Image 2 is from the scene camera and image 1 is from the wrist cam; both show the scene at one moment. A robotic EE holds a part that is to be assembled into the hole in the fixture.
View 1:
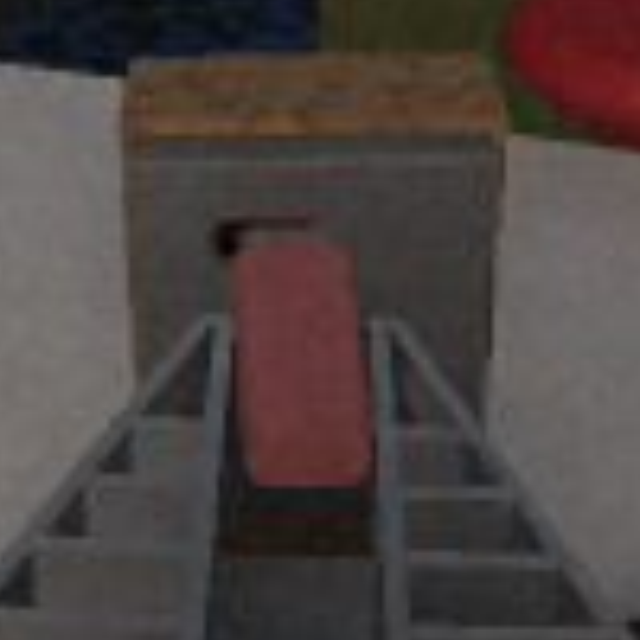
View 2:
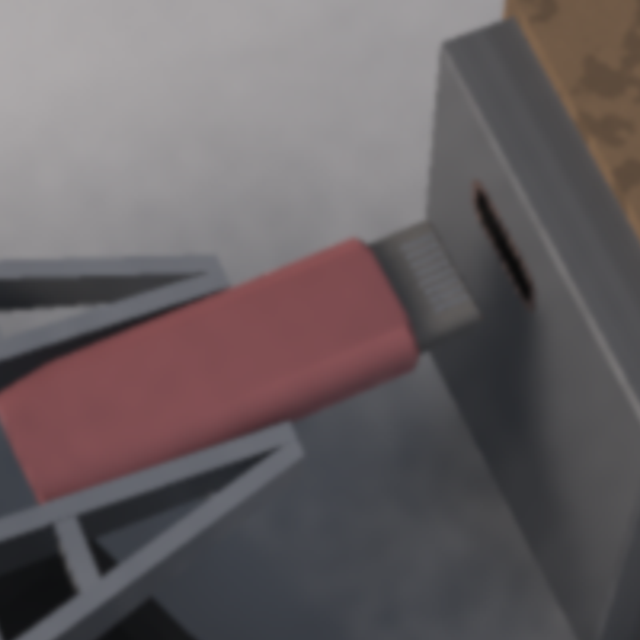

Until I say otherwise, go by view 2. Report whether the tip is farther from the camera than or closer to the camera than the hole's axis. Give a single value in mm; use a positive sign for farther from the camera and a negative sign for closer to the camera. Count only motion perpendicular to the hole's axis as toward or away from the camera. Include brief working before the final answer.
View 2: tip at [453, 274], hole at [503, 245]
View 1: tip at [287, 240], hole at [264, 239]
Let g be the gap along the axis, d the offset away from view 2's camera, and s the offset downward in view 2
s ≈ 0.8 mm
In view 2 it looks 5.5 mm out along the axis: 0.96 g + 0.28 d = 5.5
In view 1 it looks 0.1 mm out along the axis: 0.49 g + 0.78 d + 0.39 s = 0.1
Solving: g = 7.1 mm, d = -4.7 mm
So: -4.7
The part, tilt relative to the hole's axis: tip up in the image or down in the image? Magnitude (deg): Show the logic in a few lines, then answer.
Tip at [453, 274]
30 mm back along its center line: [173, 392]
If it were straight, that would be at [168, 383]
The difference has a component of 9.6 px down in the image
At about 10.59 px/mm, that's 9.6 / 10.59 = 0.9 mm
Its rear end leans asin(0.9 / 30) = 2° that way, so its tip points up in the image
So: 2 degrees up
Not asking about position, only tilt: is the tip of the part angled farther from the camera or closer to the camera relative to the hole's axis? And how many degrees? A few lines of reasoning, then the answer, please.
If it were straight, the part would be seen about 75° from end-on
It's seen about 74° from end-on
Its rear end leans 75 - 74 = 1° closer to the camera, so its tip points farther from the camera
So: 1 degree farther
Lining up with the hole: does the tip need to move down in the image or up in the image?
up
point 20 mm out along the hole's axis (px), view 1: [264, 320]
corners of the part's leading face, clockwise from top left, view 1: [239, 226], [335, 226], [333, 255], [238, 254]
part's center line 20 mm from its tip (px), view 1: [295, 325]
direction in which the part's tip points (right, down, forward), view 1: [-0.03, -0.49, 0.87]
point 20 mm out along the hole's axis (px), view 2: [320, 315]
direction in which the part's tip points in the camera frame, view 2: [0.89, -0.40, 0.19]
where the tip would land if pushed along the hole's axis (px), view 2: [519, 248]
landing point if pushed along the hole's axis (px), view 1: [286, 214]
